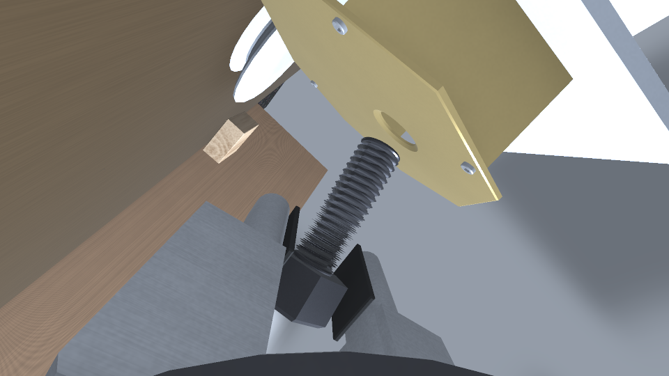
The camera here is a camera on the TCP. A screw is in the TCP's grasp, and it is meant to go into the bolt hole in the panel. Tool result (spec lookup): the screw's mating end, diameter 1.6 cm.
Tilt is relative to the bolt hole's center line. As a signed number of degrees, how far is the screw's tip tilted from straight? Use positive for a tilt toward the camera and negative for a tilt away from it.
-9°
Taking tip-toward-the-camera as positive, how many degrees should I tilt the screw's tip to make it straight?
9 degrees
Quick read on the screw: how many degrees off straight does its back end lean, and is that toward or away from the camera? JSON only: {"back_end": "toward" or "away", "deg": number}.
{"back_end": "toward", "deg": 9}
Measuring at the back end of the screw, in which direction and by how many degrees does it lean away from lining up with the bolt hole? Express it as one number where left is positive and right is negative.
-12°
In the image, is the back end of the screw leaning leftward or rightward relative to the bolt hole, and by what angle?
Rightward, 12°
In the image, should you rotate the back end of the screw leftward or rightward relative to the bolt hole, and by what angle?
Leftward, 12°
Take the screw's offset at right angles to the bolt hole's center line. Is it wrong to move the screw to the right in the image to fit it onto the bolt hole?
Yes
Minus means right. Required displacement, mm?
1 mm
